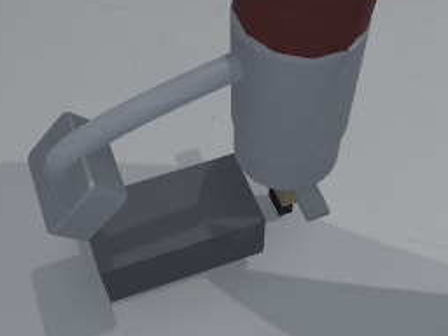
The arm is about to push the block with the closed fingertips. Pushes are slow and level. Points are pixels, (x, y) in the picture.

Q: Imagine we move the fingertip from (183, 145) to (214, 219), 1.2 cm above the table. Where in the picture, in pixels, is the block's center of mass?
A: (173, 226)

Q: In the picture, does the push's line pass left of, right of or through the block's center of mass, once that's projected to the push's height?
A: Right of it

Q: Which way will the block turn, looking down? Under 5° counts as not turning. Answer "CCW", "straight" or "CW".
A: CW
